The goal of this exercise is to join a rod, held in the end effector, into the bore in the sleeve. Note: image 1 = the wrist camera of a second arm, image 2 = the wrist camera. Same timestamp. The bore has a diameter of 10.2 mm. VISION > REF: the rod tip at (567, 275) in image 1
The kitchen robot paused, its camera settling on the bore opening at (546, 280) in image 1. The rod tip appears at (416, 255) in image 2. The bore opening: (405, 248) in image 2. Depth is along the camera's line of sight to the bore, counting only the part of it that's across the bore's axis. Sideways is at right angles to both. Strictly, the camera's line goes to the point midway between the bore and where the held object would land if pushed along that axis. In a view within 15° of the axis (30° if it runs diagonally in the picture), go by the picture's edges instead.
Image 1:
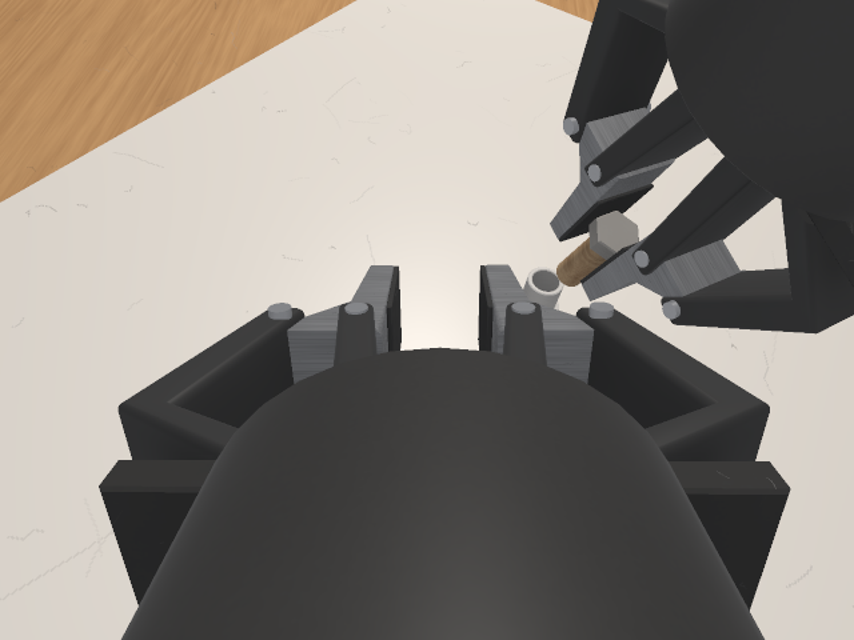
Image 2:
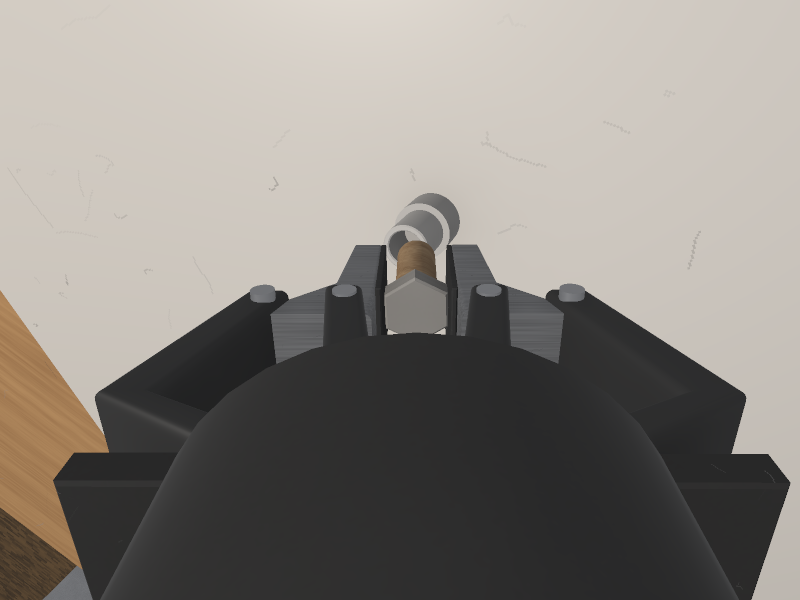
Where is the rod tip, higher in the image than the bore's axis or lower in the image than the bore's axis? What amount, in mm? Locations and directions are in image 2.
2.1 mm higher

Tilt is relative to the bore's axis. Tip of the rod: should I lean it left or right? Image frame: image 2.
Right.

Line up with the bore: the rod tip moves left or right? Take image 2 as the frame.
Left

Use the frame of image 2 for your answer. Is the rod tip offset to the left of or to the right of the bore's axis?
Right

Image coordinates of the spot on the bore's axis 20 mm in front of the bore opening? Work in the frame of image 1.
(560, 242)

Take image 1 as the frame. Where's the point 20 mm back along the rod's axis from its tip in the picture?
(596, 251)

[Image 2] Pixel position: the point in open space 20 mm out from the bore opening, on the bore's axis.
(378, 275)

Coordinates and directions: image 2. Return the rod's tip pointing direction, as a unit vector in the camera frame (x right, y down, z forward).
[0.02, -0.44, 0.90]

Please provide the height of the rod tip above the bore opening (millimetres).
9.0

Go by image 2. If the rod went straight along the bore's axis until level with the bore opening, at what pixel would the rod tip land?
(427, 244)

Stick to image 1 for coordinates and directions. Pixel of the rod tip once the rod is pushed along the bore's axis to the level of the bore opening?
(560, 291)

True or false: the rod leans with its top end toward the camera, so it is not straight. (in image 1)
True

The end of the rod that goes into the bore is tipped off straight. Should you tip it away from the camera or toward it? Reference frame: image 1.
toward
